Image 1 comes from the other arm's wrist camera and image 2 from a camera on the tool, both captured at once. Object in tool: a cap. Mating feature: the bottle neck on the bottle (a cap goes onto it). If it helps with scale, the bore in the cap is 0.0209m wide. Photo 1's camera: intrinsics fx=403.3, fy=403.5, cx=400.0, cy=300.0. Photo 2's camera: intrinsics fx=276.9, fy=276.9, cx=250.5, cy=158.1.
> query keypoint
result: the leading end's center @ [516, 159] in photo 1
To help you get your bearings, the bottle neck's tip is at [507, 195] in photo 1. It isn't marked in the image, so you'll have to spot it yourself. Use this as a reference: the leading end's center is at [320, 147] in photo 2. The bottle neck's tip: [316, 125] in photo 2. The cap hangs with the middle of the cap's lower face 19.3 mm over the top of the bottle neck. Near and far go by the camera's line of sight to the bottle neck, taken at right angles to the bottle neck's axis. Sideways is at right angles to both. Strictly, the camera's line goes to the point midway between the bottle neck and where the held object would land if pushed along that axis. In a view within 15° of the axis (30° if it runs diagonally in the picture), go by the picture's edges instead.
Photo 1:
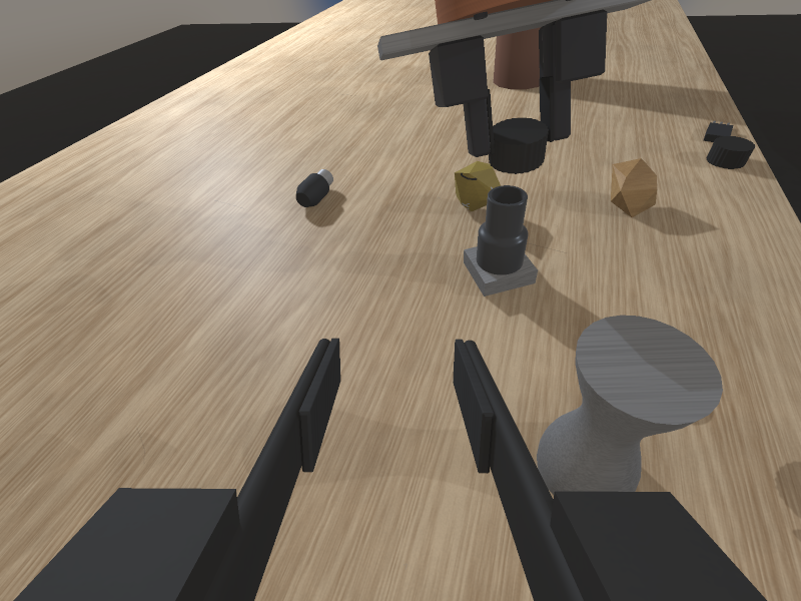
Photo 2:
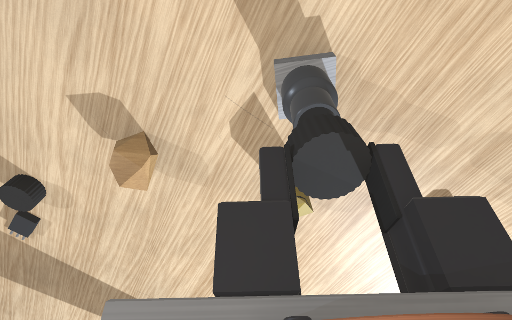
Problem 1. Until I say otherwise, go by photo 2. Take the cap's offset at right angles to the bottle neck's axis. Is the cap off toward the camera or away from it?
toward

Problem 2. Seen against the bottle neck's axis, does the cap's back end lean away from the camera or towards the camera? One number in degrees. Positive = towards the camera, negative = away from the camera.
+1

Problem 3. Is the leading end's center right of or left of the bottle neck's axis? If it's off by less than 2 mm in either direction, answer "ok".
ok

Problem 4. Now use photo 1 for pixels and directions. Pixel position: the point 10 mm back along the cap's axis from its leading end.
[517, 138]

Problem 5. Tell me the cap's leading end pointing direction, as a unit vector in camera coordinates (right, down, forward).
[0.14, 0.66, 0.74]

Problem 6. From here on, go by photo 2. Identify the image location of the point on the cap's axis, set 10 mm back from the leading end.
[327, 162]

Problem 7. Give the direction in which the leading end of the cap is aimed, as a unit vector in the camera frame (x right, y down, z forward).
[-0.01, -0.52, 0.85]

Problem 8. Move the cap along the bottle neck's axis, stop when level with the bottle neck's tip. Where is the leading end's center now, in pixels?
[313, 122]

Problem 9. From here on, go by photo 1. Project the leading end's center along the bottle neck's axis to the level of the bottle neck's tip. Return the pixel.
[511, 195]
